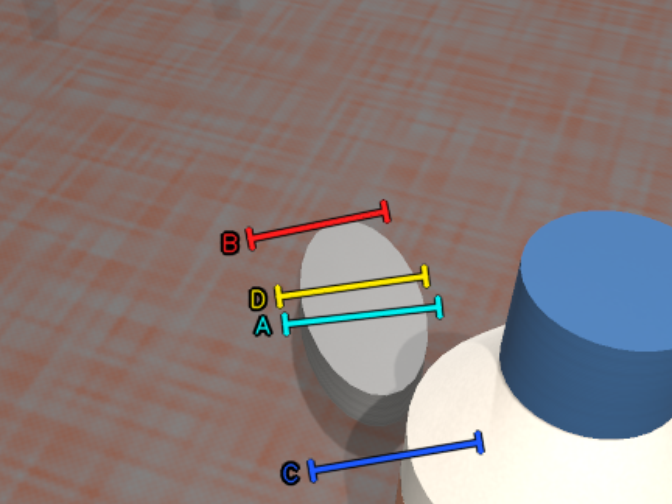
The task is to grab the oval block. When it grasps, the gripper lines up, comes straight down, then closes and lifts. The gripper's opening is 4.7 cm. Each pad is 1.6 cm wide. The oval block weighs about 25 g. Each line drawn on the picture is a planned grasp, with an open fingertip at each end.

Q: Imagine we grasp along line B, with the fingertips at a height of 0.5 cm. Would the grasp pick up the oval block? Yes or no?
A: No
